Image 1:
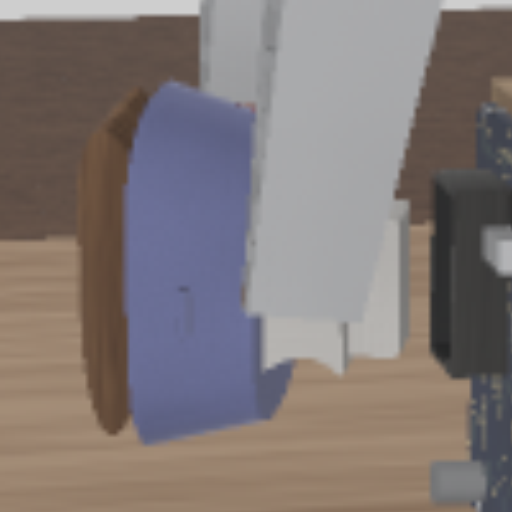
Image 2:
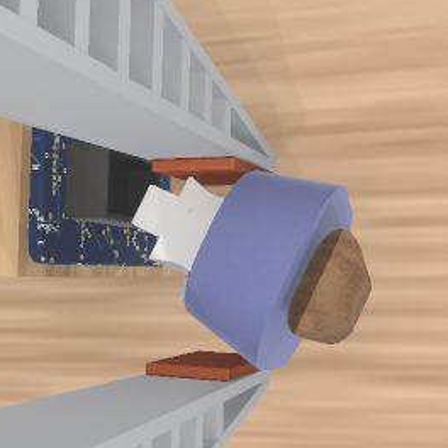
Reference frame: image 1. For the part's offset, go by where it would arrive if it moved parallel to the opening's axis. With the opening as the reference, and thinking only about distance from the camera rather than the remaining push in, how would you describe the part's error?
Further from the camera than the target
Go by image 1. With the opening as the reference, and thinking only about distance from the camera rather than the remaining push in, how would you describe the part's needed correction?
Closer to the camera
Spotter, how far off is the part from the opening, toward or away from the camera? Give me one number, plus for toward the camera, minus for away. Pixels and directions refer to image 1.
-5.8 mm
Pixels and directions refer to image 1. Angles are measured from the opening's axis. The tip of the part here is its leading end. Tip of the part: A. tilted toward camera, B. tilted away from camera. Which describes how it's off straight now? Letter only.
A
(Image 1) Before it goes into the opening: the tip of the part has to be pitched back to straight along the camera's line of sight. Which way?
Away from the lens
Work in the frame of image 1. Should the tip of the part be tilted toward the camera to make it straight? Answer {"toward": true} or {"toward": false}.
{"toward": false}
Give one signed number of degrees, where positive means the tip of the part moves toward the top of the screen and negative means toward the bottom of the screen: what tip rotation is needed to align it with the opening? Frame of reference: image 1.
5.6
